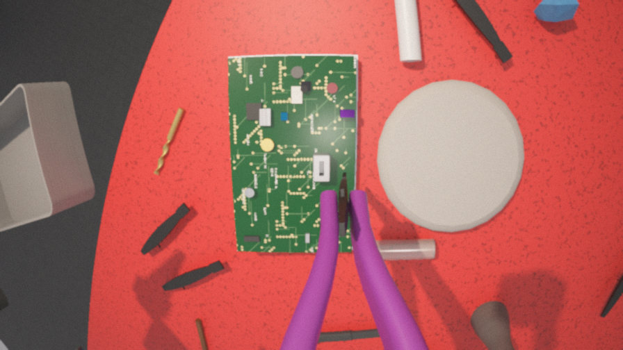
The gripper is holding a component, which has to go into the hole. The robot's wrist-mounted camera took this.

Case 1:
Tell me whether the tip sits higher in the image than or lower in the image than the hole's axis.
Lower

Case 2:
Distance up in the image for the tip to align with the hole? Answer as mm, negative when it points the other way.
3.4

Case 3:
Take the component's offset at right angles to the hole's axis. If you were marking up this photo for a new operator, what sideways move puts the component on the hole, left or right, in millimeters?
Left, 12.8 mm

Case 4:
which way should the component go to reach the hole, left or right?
left

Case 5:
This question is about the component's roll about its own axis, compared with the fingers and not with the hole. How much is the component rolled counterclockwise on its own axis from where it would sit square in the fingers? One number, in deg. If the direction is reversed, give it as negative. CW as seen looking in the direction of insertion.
5

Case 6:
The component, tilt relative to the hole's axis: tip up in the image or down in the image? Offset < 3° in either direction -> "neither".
neither

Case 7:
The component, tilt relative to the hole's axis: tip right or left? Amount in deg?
6° right

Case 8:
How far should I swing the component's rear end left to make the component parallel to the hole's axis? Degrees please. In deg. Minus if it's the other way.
-6

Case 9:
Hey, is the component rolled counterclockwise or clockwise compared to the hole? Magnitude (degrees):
5° counterclockwise
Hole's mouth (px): [321, 168]
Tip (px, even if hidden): [344, 179]
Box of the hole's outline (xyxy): [318, 161, 324, 176]
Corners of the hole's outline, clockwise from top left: [319, 161], [324, 161], [323, 176], [318, 176]
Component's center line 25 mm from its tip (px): [344, 191]
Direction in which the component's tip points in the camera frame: [0.11, -0.22, 0.97]
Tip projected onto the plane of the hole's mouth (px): [342, 174]
